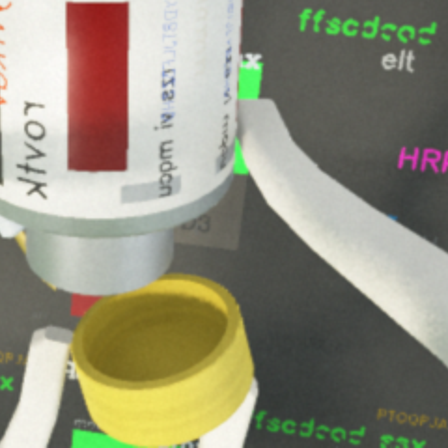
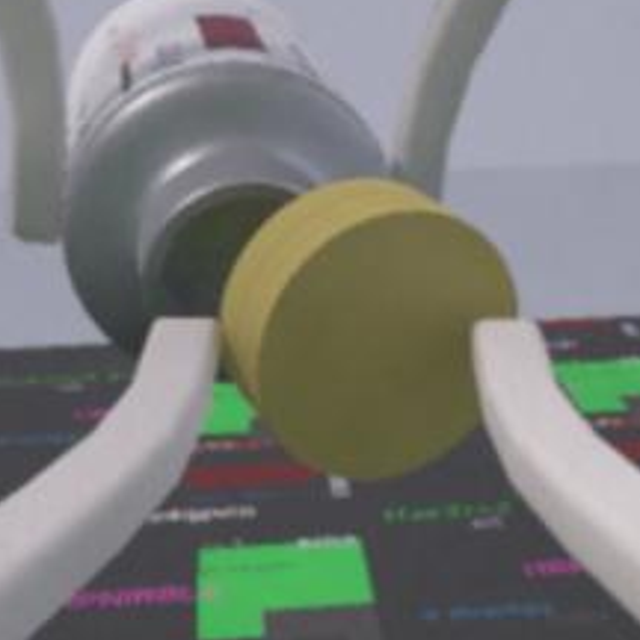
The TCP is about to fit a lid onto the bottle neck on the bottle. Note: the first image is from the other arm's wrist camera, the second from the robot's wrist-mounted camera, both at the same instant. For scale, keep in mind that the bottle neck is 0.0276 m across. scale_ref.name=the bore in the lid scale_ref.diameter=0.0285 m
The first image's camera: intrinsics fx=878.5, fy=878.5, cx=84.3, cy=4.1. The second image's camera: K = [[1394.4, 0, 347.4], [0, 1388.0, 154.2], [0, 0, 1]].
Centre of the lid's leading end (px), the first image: [154, 326]
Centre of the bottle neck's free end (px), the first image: [99, 251]
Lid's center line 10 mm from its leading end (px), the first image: [166, 369]
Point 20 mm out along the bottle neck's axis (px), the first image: [99, 340]
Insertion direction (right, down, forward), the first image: [-0.01, -0.95, -0.31]
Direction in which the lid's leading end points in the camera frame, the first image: [-0.25, -0.92, -0.28]
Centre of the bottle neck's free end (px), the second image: [248, 279]
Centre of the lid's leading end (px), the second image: [348, 307]
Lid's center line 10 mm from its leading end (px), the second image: [384, 340]
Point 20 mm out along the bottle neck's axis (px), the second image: [266, 342]
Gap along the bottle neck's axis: 14.8 mm
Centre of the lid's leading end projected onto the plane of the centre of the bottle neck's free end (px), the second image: [328, 264]
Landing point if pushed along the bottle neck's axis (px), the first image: [155, 259]
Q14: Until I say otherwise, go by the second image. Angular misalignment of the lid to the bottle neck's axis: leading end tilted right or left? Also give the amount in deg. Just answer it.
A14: Left, 13°
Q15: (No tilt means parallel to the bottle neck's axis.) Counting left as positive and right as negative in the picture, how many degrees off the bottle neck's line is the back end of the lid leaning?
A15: -13°
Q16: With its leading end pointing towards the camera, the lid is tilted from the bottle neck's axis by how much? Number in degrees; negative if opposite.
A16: 5
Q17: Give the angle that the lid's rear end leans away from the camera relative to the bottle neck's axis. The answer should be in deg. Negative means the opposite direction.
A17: 5
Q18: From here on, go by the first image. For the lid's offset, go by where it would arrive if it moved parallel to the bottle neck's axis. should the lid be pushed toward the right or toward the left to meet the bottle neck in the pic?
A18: toward the left
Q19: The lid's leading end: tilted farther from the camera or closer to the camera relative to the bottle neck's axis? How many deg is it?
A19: 0°
